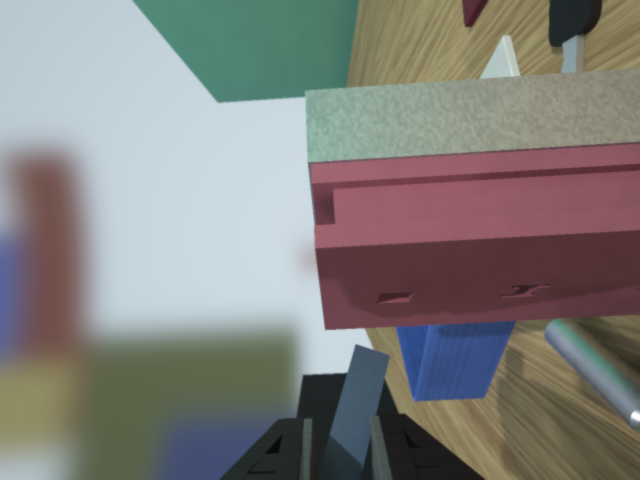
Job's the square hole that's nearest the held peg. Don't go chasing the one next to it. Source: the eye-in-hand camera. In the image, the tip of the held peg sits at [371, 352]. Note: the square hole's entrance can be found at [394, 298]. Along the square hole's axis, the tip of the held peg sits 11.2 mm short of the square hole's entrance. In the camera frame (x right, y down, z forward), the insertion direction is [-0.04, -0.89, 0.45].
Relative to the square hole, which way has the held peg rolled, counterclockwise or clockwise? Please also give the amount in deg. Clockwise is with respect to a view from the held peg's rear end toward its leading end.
counterclockwise, 1 degree
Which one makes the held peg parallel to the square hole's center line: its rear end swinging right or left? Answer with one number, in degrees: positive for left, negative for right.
-21
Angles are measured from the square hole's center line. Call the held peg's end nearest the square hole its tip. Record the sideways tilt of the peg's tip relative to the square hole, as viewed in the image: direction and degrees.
Right, 21°
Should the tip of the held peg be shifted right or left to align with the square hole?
right
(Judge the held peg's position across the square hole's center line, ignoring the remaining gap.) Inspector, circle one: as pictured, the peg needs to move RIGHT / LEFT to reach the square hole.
Right
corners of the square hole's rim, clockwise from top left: [379, 293], [415, 291], [408, 301], [376, 303]
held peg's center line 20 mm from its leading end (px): [343, 459]
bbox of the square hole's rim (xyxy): [376, 291, 415, 303]
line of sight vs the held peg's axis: 80 degrees
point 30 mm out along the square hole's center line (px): [417, 457]
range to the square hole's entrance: 8.3 cm
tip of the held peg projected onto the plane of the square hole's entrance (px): [365, 299]
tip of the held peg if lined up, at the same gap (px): [402, 350]
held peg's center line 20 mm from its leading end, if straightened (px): [383, 466]
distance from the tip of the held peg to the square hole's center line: 6.4 mm
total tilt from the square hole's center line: 21 degrees
